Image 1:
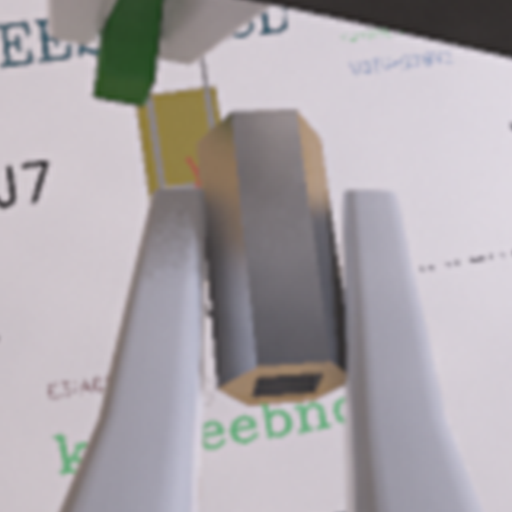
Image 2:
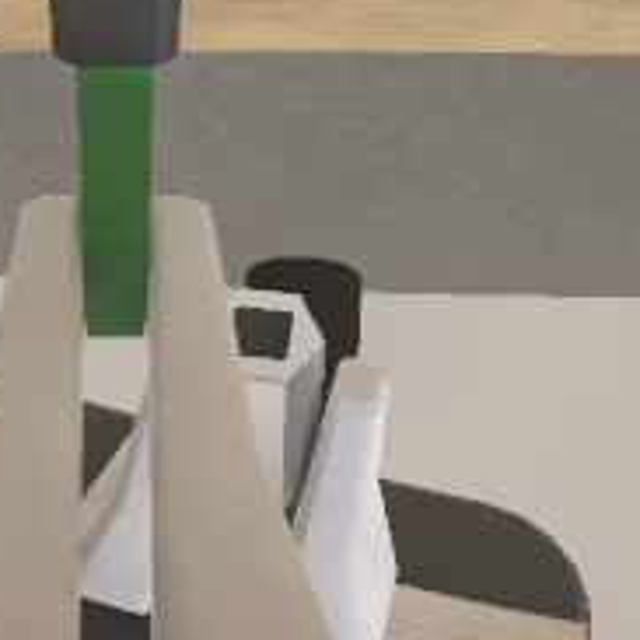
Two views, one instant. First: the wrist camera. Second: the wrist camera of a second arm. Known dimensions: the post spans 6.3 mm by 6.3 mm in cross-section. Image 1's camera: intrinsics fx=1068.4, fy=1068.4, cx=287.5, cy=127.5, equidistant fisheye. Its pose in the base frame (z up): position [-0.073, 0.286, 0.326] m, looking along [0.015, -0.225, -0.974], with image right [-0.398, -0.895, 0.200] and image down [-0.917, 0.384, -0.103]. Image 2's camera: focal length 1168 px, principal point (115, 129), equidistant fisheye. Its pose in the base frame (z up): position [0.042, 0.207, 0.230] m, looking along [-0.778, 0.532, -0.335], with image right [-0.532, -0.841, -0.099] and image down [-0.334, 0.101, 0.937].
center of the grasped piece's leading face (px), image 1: (259, 137)
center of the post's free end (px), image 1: (123, 91)
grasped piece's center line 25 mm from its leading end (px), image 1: (282, 346)
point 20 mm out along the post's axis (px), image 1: (106, 257)
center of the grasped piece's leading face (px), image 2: (260, 332)
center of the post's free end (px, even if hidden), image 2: (115, 314)
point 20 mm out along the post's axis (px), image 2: (115, 408)
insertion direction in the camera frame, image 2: [0.00, -0.69, -0.72]
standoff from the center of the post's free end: 3.0 mm
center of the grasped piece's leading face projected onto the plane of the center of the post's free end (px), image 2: (263, 317)
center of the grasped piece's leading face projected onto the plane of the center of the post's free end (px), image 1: (259, 115)
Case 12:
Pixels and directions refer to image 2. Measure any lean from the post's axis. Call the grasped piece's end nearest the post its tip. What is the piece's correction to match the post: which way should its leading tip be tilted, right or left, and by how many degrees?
Right, 6 degrees
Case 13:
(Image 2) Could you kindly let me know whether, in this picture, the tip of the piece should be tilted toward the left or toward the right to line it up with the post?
The tip should be tilted toward the right.
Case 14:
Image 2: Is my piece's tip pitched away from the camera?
Yes.
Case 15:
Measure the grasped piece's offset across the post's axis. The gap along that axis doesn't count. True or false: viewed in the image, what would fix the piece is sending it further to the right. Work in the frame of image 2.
False
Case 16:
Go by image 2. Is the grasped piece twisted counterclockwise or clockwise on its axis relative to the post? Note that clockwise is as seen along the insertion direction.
counterclockwise
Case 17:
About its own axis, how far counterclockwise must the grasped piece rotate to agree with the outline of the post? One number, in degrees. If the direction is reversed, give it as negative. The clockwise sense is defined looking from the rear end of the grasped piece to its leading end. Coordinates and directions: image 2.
-13
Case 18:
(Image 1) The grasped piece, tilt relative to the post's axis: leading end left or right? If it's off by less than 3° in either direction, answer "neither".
left
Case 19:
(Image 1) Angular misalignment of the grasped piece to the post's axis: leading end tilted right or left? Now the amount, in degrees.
left, 7°
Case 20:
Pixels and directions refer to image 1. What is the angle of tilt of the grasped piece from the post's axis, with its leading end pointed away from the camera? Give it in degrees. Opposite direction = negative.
2
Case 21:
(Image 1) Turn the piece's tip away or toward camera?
toward
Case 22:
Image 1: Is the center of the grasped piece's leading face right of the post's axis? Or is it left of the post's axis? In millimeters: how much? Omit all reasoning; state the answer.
right, 15.5 mm
